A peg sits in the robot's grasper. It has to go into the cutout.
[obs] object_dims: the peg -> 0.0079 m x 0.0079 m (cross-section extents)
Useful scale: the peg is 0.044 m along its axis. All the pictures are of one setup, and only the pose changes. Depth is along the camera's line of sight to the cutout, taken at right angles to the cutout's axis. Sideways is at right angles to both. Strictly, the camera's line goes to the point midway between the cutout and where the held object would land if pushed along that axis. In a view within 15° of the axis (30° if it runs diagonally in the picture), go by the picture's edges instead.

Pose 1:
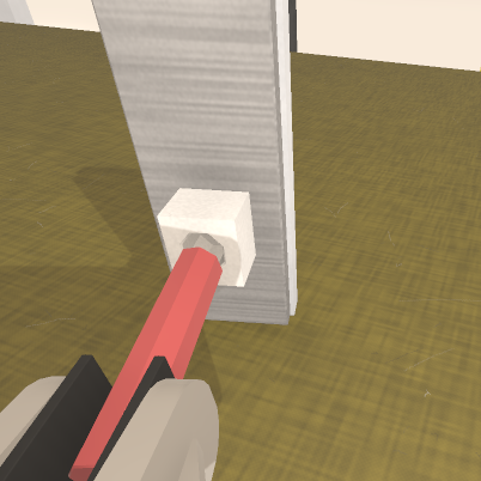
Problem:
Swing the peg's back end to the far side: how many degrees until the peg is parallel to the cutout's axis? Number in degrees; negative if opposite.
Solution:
-2

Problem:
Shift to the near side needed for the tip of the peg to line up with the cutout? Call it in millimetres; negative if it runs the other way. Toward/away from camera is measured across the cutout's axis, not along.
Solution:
-2
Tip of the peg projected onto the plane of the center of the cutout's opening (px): (210, 247)

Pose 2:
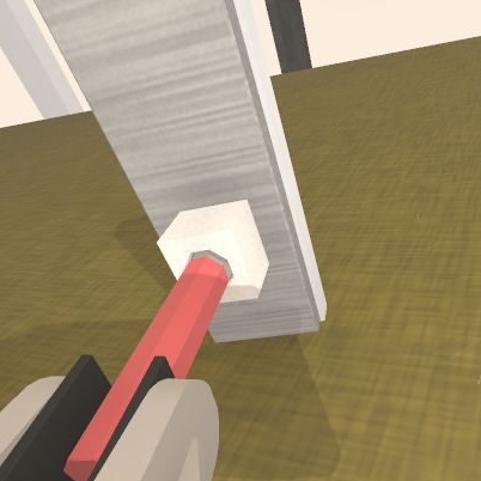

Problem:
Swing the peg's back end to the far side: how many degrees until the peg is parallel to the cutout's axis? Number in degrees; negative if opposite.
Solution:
0

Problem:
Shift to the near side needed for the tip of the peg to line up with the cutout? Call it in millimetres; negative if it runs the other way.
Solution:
0
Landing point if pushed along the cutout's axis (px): (209, 271)

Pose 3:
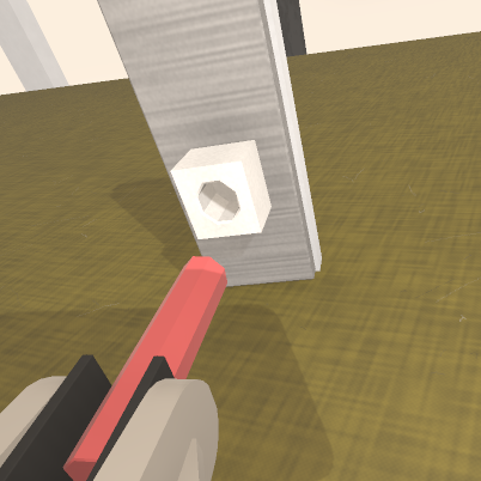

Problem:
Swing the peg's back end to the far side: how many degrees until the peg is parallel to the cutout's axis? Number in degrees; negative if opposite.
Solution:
0

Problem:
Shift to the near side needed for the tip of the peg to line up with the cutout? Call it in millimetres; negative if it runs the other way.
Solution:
5
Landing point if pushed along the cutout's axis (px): (227, 232)

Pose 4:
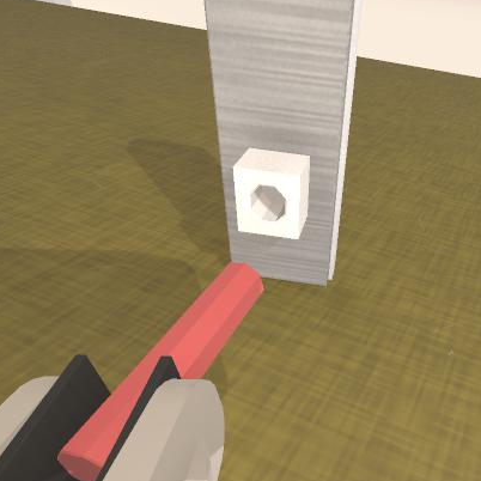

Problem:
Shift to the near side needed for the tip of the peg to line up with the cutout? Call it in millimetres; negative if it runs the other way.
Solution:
3
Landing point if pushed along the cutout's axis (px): (274, 221)

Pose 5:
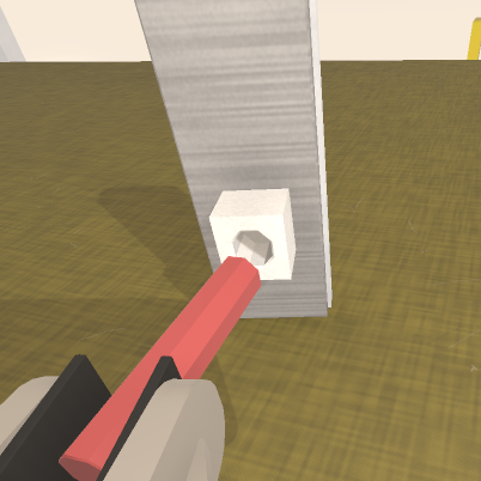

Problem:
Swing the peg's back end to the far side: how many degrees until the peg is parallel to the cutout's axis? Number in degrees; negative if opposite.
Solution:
-6

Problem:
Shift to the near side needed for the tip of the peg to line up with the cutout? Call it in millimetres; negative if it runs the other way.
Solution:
-1
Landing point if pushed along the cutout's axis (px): (251, 244)

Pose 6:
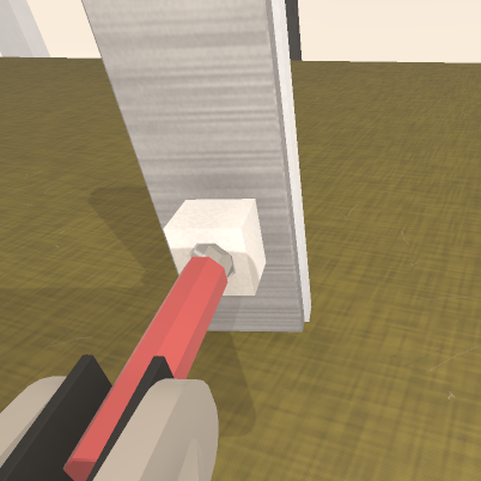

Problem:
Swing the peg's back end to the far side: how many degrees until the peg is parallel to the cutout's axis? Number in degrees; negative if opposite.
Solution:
0

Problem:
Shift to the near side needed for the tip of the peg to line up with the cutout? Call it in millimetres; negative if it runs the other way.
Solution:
0
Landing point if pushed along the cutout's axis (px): (211, 264)
